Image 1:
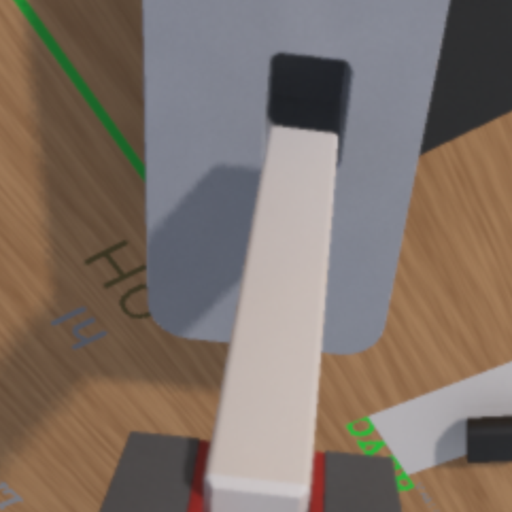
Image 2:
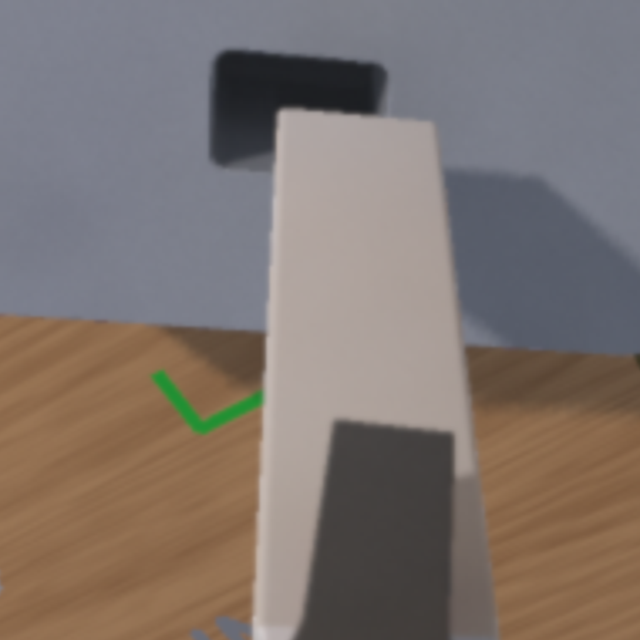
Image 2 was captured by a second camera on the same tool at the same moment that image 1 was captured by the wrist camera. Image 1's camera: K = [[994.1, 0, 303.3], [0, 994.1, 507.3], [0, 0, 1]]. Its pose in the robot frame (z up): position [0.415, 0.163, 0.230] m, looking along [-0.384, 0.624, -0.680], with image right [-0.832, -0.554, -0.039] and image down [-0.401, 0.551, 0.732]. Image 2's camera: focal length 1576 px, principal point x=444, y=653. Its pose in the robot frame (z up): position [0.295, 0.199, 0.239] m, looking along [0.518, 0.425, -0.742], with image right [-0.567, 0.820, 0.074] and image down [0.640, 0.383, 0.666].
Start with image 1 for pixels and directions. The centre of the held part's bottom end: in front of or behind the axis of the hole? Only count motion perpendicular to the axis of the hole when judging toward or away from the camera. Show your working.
Image 1: tip at x=299, y=175, hole at x=305, y=114
Image 2: tip at x=354, y=161, hole at x=299, y=118
Let g be the gap along the axis, d the offset away from image 1's camera, and s the offset to the right in image 1
s ≈ -0.2 mm
In image 1 it looks 11.4 mm out along the axis: 0.43 g + 0.9 d = 11.4
In image 2 it looks 7.0 mm across the axis (right is positive): 1.0 d + 0.05 s = 7.0
Solving: g = 11.8 mm, d = 7.0 mm
=> behind
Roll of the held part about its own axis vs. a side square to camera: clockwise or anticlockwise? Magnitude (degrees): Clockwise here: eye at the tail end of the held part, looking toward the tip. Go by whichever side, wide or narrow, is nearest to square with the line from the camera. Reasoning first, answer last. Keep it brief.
Across its tip, its midline runs from x=271, y=171 to x=326, y=178
Square to the camera, that would run from x=271, y=171 to x=326, y=179
So it's rolled about 1° anticlockwise
=> 1 degree anticlockwise
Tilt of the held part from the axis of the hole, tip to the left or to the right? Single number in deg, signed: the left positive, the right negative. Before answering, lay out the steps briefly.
Tip at x=299, y=175
50 mm back along its center line: x=280, y=322
If it were straight, that would be at x=286, y=326
The difference has a component of 6.8 px to the left
At about 6.02 px/mm, that's 6.8 / 6.02 = 1.1 mm
Its tail end leans asin(1.1 / 50) = 1° that way, so its tip points to the right
=> -1
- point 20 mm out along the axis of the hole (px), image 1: x=301, y=163
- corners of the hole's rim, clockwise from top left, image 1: x=269, y=52, x=352, y=62, x=338, y=171, x=261, y=162
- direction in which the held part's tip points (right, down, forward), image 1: [0.06, -0.72, 0.69]
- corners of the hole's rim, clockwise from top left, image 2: x=213, y=50, x=391, y=65, x=380, y=182, x=211, y=169
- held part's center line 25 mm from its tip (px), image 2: x=357, y=258
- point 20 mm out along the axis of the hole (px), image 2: x=300, y=185
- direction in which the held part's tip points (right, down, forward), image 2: [-0.06, -0.68, 0.73]
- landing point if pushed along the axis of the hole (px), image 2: x=351, y=123
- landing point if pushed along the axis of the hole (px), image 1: x=301, y=147
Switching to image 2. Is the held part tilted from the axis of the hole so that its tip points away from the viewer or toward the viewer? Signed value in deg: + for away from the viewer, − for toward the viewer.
-1
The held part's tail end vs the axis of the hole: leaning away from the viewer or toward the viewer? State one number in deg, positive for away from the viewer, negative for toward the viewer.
1
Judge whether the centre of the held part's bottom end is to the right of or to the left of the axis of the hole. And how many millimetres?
7.0 mm right
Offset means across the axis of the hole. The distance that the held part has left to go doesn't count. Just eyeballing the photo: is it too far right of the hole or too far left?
It's too far right.
